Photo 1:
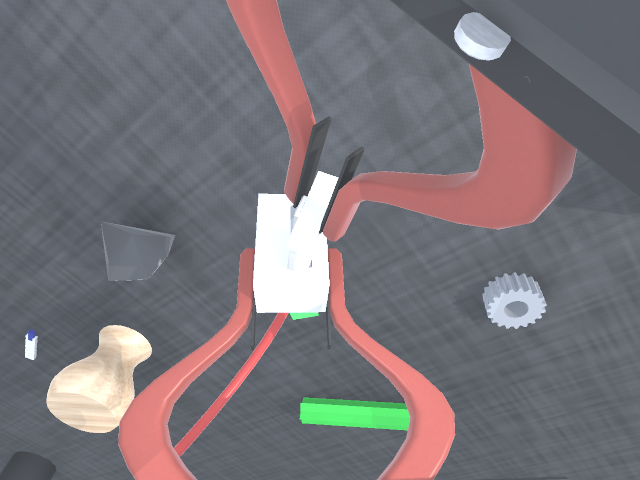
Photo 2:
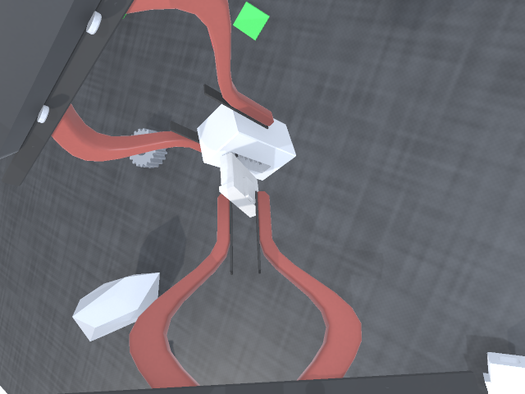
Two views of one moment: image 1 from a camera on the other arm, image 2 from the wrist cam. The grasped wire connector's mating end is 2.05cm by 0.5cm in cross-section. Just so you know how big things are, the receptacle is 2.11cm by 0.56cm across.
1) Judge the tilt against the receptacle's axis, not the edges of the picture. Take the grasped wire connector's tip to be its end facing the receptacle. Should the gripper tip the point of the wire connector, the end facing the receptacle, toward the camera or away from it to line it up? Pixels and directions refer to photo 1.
Toward the camera
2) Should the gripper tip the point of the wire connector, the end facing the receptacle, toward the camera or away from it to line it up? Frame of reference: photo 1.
Toward the camera
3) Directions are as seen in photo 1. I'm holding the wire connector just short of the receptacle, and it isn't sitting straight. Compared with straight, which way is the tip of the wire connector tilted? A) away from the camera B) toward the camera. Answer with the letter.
A
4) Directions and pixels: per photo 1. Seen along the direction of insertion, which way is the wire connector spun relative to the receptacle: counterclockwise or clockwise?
It's spun clockwise.
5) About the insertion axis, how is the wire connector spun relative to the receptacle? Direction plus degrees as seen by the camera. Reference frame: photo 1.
CW 20°
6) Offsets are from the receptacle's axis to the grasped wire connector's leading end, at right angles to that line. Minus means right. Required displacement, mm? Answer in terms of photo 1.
2.3 mm
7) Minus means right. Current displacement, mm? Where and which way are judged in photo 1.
-2.3 mm
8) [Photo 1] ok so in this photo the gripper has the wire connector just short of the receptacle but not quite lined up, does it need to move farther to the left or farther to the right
farther to the left
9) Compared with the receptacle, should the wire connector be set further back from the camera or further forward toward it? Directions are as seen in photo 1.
Further back
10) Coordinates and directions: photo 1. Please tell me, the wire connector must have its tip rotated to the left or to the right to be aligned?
To the right.
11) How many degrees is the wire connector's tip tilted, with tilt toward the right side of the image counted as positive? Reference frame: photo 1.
-3°
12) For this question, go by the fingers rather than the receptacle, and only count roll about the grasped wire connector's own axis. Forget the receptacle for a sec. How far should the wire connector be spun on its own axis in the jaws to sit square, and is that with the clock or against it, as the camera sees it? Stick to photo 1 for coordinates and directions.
27 degrees with the clock
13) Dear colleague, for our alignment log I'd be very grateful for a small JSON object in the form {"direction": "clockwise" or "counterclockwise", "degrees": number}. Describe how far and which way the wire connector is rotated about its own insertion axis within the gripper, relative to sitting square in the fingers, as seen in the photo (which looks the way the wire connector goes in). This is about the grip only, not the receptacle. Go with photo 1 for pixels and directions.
{"direction": "counterclockwise", "degrees": 27}
